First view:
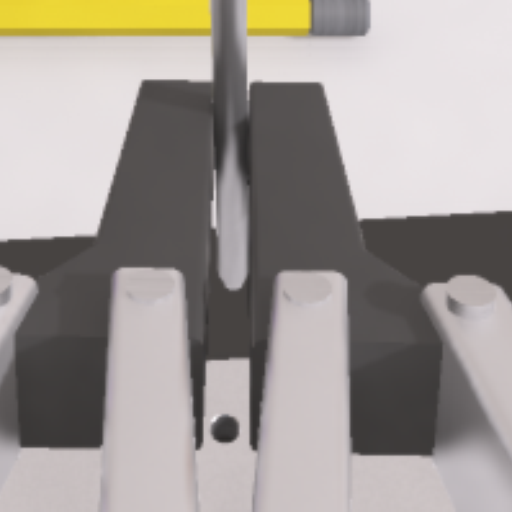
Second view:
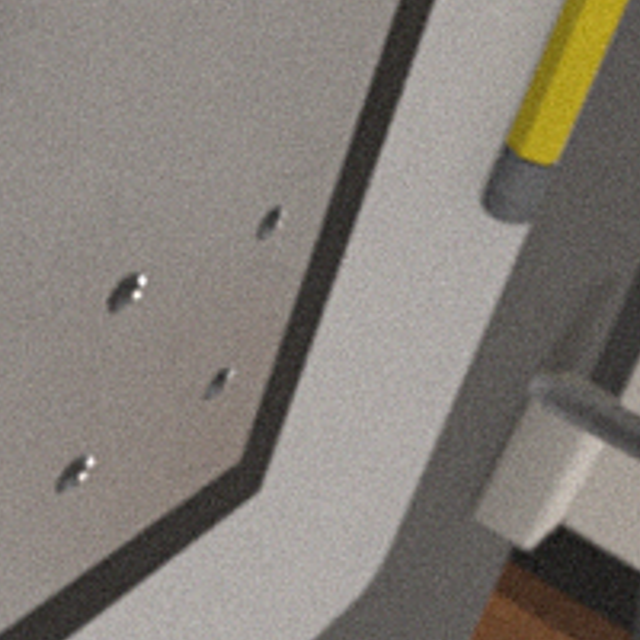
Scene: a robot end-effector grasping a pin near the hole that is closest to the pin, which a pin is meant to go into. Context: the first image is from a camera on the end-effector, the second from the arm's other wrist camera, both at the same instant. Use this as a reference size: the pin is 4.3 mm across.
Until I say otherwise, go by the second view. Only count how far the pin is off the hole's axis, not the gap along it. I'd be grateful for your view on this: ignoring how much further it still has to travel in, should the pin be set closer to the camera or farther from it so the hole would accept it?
closer
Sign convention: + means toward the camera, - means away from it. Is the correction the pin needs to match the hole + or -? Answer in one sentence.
The correction is +.
